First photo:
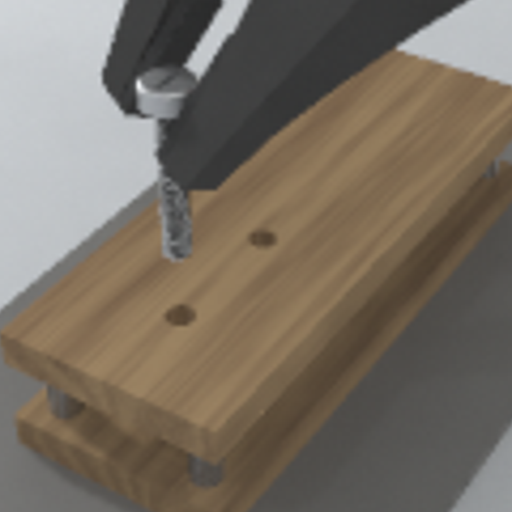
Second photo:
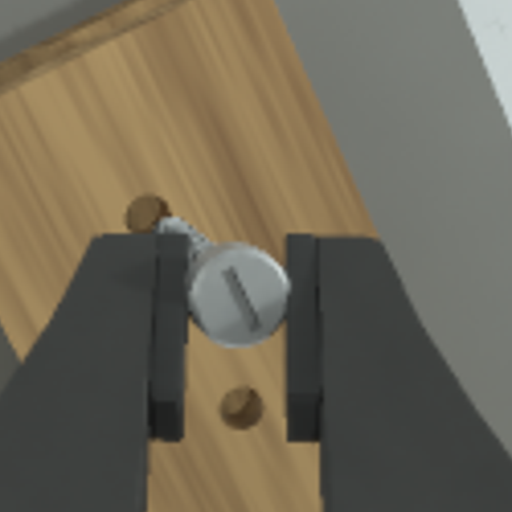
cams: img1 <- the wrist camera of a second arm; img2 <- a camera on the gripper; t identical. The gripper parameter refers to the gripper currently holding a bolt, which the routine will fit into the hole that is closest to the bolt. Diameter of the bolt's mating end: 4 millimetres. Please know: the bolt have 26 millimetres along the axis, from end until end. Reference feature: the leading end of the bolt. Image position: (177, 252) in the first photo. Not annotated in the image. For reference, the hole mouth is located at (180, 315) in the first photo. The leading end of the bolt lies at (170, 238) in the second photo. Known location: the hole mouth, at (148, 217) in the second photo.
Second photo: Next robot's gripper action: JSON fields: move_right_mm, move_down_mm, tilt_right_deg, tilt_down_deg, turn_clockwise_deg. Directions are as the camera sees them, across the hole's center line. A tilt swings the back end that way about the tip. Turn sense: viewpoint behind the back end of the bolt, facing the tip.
{"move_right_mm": 0.1, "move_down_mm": 0.0, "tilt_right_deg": 0, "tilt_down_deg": 0, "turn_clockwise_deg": 0}
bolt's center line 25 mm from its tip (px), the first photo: (169, 89)
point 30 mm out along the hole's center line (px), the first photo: (170, 132)
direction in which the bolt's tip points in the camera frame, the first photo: [0.04, 0.68, 0.73]
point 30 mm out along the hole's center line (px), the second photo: (220, 280)
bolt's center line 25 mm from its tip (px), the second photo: (237, 296)
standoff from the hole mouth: 11.2 mm
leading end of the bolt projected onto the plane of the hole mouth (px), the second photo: (146, 218)
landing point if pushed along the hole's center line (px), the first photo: (181, 316)
